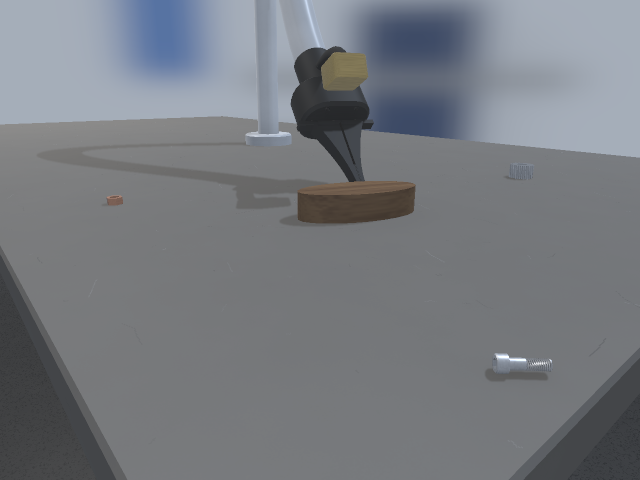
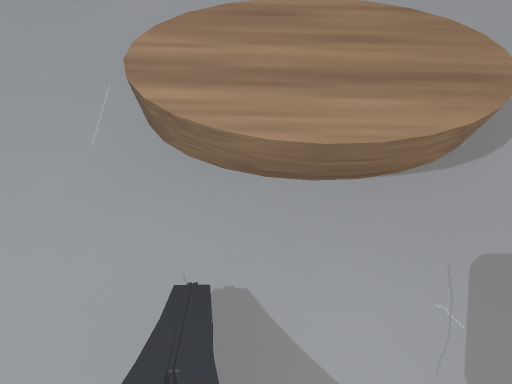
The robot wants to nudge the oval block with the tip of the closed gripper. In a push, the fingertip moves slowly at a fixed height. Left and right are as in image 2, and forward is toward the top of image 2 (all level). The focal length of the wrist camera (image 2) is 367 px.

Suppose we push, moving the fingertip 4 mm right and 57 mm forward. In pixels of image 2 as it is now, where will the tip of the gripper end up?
[218, 111]

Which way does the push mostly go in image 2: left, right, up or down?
up

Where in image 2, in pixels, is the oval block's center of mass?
[314, 90]

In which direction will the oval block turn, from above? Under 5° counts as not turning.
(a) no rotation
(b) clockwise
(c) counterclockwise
b

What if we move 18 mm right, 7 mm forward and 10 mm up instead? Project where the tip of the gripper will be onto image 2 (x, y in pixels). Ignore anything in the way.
[264, 268]

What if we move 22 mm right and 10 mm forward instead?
[278, 264]
